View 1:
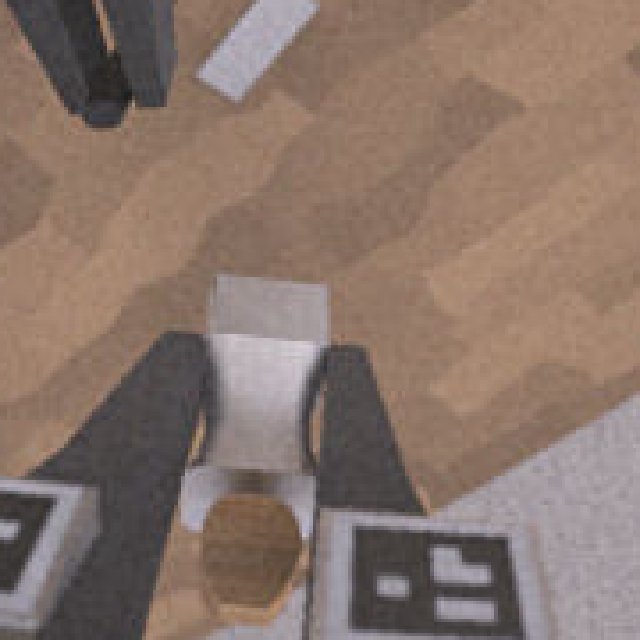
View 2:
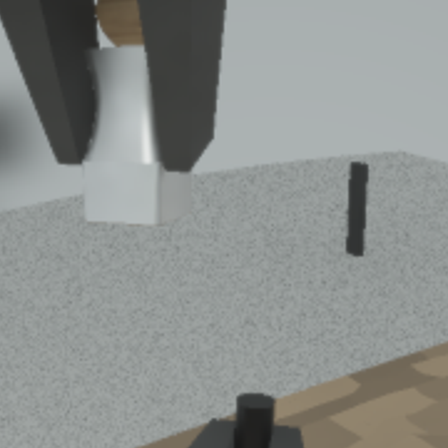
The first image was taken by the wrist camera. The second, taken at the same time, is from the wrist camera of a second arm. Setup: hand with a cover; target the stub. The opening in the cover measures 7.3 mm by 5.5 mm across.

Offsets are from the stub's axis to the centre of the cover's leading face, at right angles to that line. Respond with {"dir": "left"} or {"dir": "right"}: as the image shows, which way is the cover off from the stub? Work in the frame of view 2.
{"dir": "left"}
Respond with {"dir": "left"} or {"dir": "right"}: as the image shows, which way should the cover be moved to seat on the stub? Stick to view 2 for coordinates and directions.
{"dir": "right"}
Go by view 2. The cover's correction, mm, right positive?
22.0 mm
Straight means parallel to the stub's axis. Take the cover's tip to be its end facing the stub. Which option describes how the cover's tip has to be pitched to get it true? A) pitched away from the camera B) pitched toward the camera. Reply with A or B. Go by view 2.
A
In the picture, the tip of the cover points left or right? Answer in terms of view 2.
right
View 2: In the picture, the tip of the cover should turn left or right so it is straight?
left
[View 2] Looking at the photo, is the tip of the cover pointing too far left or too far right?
It's pointing too far right.
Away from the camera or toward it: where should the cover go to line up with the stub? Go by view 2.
Toward it
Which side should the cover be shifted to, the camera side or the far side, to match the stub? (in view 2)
The camera side, 23.8 mm.
